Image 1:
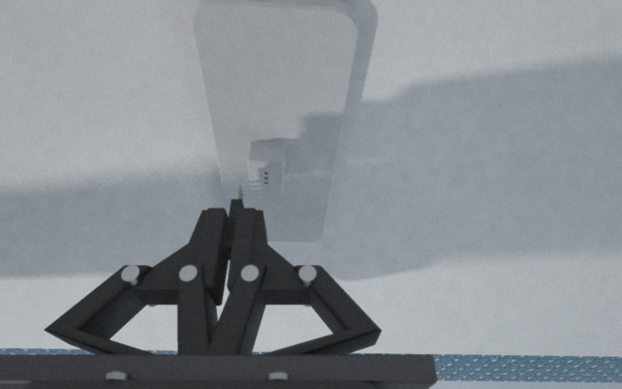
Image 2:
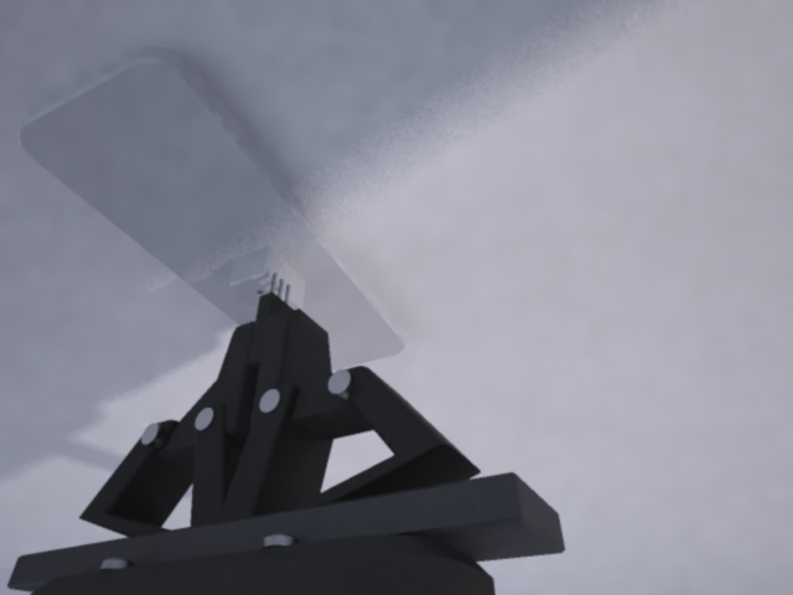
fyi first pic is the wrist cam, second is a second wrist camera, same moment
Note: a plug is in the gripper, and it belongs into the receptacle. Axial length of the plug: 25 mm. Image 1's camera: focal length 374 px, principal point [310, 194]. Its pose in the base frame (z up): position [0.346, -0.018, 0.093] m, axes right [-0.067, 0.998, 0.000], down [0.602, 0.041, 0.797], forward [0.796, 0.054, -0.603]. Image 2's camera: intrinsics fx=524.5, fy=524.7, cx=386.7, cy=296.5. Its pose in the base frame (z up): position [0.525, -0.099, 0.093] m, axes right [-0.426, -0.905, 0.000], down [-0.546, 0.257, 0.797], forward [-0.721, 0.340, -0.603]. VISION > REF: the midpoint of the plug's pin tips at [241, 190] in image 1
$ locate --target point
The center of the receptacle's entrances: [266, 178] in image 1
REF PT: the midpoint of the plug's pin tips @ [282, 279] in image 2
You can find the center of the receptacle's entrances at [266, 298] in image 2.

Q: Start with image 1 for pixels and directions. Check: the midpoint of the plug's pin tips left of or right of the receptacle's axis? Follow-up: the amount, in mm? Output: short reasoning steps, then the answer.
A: Tip at [241, 190], receptacle at [266, 178]
Gap along the axis ≈ 1.1 mm
Pushed straight in, it lands at [241, 187]
Its miss has a component of 23.5 px left
Scale that way ≈ 2.99 px/mm
Offset = 23.5 / 2.99 = 7.9 mm
Answer: Left, 7.9 mm

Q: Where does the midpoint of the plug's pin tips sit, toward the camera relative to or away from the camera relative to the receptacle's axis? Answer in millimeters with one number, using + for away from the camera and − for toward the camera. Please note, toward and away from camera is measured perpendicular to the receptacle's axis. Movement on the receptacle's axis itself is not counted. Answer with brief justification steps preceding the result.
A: Image 1: tip at [241, 190], receptacle at [266, 178]
Image 2: tip at [282, 279], receptacle at [266, 298]
Let g be the gap along the axis, d the offset away from image 1's camera, and s the offset to the right in image 1
s ≈ -7.8 mm
In image 1 it looks 4.7 mm out along the axis: 0.77 g + 0.63 d + 0.03 s = 4.7
In image 2 it looks -4.9 mm out along the axis: 0.81 g - 0.49 d + 0.33 s = -4.9
Solving: g = 1.1 mm, d = 6.5 mm
Answer: +6.5

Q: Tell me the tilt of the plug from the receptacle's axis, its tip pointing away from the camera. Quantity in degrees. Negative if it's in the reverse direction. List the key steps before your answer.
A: If it were straight, the plug would be seen about 53° from end-on
It's seen about 53° from end-on
Its rear end leans 53 - 53 = 0°
Answer: 0
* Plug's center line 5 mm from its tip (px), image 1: [239, 201]
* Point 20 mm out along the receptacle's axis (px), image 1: [261, 229]
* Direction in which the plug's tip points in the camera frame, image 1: [0.00, -0.80, 0.60]
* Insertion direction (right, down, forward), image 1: [0.00, -0.80, 0.60]
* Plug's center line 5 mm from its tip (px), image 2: [279, 296]
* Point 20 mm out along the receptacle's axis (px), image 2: [254, 368]
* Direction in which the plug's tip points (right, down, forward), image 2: [0.00, -0.80, 0.60]
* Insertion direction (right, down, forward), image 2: [0.00, -0.80, 0.60]
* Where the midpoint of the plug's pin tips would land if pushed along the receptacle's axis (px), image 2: [282, 276]
